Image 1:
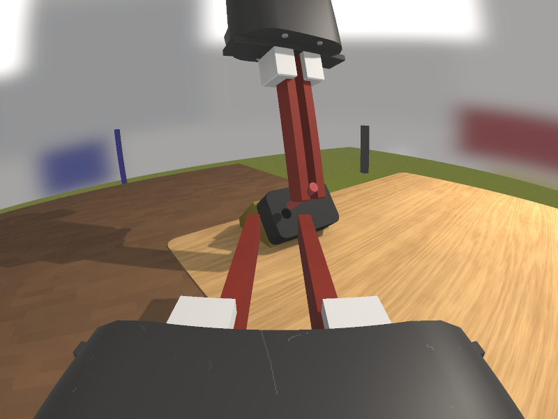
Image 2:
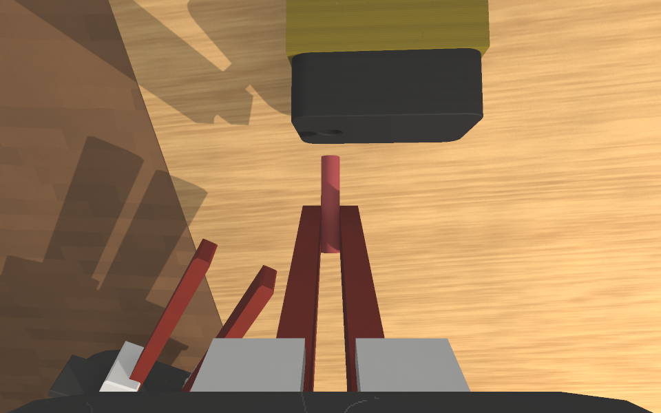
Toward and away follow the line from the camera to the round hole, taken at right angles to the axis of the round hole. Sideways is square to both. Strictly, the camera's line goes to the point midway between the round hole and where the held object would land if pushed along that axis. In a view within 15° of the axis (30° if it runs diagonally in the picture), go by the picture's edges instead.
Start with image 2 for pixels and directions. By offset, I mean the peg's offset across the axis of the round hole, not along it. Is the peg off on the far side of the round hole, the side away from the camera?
No

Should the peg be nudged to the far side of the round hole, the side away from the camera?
Yes

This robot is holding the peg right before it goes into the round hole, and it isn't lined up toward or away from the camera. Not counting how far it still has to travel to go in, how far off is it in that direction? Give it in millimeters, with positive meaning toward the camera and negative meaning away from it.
+3.6 mm
